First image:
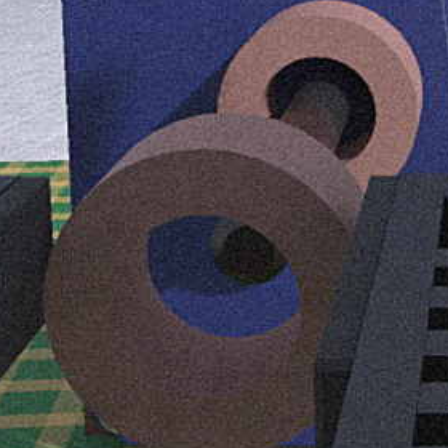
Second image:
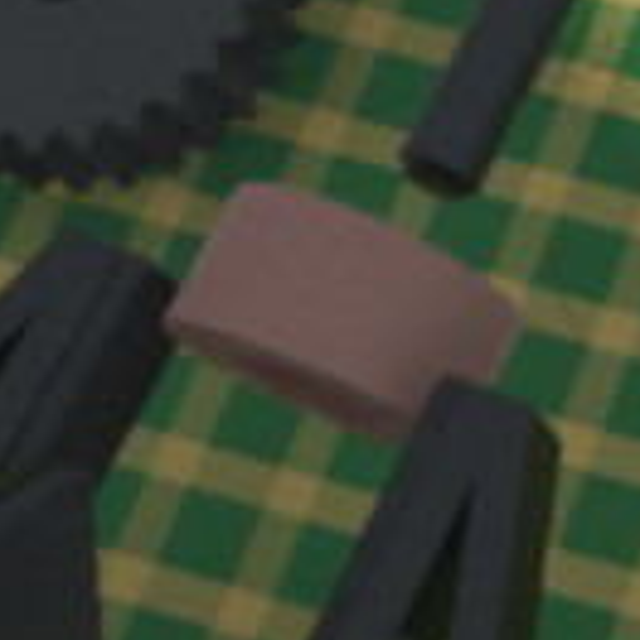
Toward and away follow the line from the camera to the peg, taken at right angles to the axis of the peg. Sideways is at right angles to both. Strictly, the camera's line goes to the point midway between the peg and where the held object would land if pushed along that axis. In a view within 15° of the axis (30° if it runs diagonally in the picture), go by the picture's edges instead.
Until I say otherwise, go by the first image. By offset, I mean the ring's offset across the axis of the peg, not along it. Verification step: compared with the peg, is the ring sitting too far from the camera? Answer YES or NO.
NO

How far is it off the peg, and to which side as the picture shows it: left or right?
1 mm to the left
